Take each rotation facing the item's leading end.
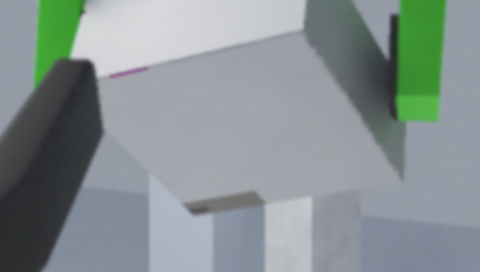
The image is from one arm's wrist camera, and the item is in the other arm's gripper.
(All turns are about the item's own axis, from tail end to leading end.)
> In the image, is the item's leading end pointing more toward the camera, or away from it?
toward

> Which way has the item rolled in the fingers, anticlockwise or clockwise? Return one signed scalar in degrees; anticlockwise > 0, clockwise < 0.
+20
